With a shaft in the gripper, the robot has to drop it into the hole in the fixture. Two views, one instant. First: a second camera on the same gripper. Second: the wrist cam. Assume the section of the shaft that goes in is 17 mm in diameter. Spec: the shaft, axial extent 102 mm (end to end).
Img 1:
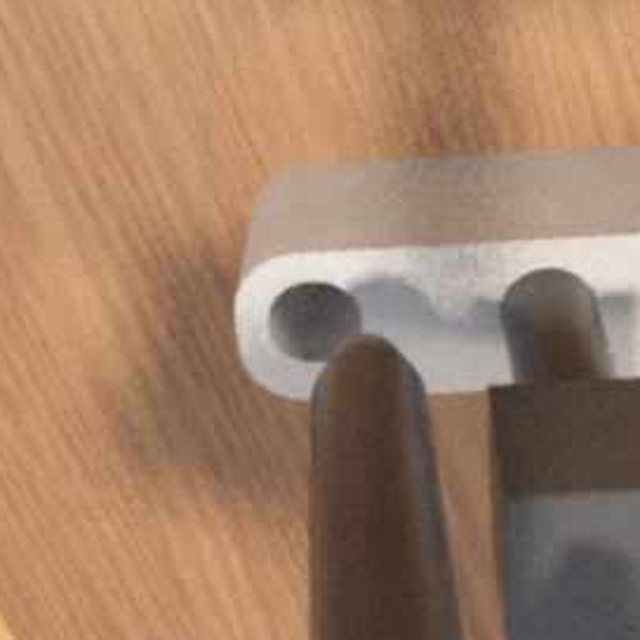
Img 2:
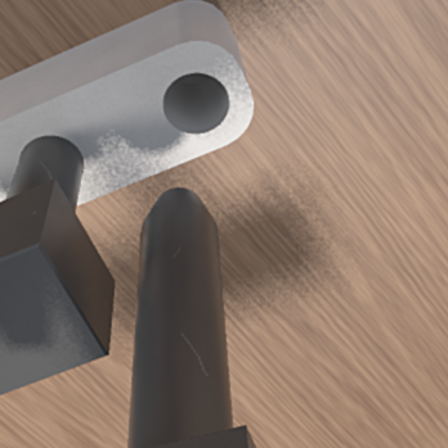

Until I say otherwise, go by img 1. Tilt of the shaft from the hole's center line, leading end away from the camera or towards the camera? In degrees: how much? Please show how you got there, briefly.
Leading end at [366, 364]
50 mm back along its center line: [382, 584]
If it were straight, that would be at [364, 605]
The difference has a component of 20.9 px towards the camera
At about 6.56 px/mm, that's 20.9 / 6.56 = 3.2 mm
Its rear end leans asin(3.2 / 50) = 4° that way, so its leading end points away from the camera
Answer: away, 4°

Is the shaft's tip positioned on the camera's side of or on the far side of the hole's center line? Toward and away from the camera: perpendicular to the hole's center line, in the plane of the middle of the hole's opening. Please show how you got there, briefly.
Img 1: leading end at [366, 364], hole at [314, 322]
Img 2: leading end at [179, 206], hole at [196, 104]
Let g be the gap along the axis, d the offset away from img 1's camera, and s the offset to the right in img 1
s ≈ 8.8 mm
In img 1 it looks 5.8 mm out along the axis: 0.53 g + 0.85 d - 0.03 s = 5.8
In img 2 it looks 23.2 mm out along the axis: 0.4 g - 0.9 d + 0.19 s = 23.2
Solving: g = 29.1 mm, d = -11.0 mm
Answer: camera's side

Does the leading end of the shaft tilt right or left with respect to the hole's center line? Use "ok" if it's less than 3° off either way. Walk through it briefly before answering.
Leading end at [366, 364]
50 mm back along its center line: [382, 584]
If it were straight, that would be at [364, 605]
The difference has a component of 16.4 px right
At about 8.54 px/mm, that's 16.4 / 8.54 = 1.9 mm
Its rear end leans asin(1.9 / 50) = 2° that way, so its leading end points left
Answer: ok
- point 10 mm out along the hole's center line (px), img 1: [312, 353]
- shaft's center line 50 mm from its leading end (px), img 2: [180, 370]
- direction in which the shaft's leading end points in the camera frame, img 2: [0.01, -0.47, 0.88]
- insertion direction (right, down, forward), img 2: [-0.01, -0.41, 0.91]
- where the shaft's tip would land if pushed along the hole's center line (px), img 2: [176, 150]
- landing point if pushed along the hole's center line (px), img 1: [366, 270]

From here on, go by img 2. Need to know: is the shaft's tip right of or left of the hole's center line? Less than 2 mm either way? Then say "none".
left

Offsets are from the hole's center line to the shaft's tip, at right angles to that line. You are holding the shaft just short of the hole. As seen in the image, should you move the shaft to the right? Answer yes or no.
Yes
